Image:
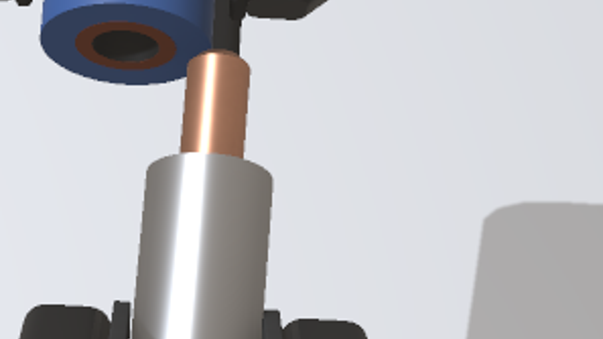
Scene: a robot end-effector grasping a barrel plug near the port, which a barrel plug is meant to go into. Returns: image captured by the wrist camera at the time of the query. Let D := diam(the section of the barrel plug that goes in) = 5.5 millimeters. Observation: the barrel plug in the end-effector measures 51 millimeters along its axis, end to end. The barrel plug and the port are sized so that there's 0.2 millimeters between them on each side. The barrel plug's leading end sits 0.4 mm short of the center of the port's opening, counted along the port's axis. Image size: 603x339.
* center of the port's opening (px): x=125, y=46
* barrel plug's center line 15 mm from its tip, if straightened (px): x=210, y=219
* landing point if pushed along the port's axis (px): x=220, y=54
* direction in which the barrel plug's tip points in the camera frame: [0.09, -0.96, 0.25]
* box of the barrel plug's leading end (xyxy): [197, 49, 241, 68]

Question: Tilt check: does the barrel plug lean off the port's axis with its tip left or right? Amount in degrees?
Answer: 1° right

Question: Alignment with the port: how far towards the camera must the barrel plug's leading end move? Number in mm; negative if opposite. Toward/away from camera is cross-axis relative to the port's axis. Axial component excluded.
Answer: 0
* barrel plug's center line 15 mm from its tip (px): x=206, y=221
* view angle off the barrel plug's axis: 65°
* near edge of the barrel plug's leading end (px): x=221, y=49
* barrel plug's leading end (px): x=219, y=59
